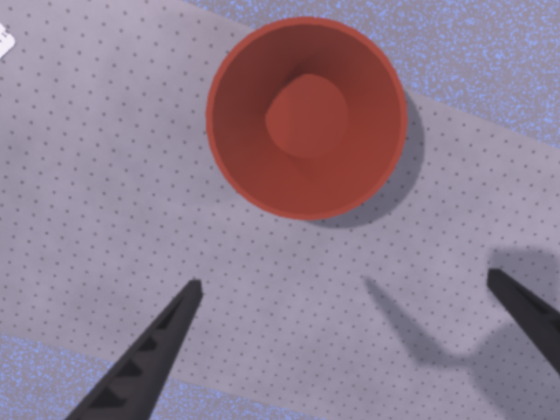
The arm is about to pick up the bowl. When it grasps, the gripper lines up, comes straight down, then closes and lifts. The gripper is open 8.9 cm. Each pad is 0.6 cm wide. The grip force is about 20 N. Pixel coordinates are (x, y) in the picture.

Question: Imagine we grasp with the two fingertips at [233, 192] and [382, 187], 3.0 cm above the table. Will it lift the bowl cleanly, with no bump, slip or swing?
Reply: No
